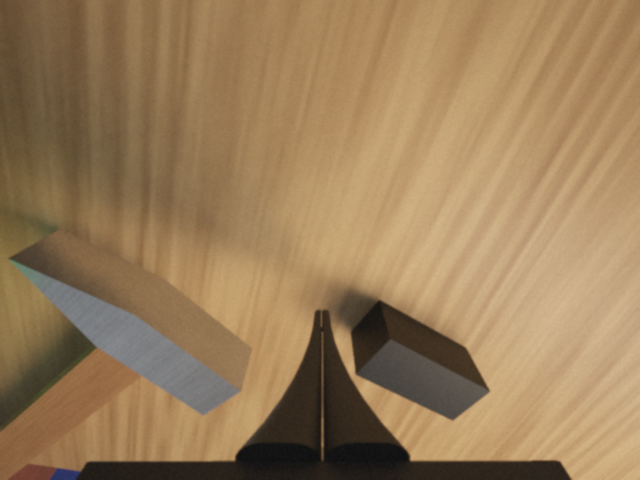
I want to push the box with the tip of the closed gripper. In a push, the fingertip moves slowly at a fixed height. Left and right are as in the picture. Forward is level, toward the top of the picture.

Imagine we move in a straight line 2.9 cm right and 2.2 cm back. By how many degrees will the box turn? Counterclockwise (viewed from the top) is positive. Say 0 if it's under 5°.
0
